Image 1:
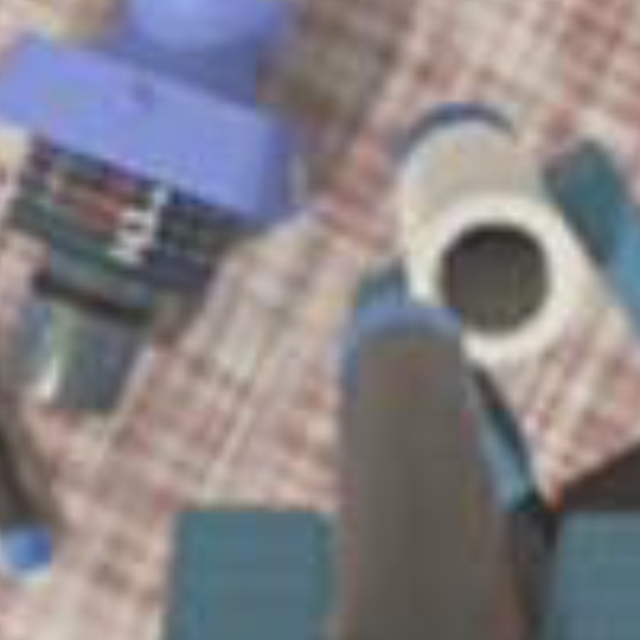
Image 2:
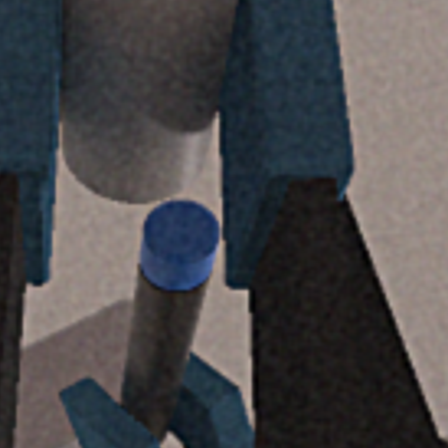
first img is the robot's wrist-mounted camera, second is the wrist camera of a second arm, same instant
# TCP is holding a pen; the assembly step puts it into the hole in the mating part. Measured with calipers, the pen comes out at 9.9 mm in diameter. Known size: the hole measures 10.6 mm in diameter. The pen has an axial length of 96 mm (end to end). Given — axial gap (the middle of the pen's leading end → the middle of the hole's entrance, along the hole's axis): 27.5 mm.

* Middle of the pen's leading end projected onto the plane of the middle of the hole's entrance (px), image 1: (395, 278)
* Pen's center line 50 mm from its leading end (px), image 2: (154, 368)
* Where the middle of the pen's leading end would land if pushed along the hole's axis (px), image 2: (204, 104)
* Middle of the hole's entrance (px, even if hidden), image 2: (135, 141)
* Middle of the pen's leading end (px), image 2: (182, 227)

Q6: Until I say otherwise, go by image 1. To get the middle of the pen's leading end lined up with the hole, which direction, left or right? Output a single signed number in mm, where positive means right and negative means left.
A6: 9

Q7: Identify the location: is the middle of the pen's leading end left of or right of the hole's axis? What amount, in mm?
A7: Left, 9 mm
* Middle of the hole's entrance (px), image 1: (496, 279)
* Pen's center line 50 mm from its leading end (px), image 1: (421, 587)

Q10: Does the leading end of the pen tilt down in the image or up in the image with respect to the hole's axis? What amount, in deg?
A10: 0°
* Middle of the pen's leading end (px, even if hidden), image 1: (402, 355)
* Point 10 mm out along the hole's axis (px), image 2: (130, 189)
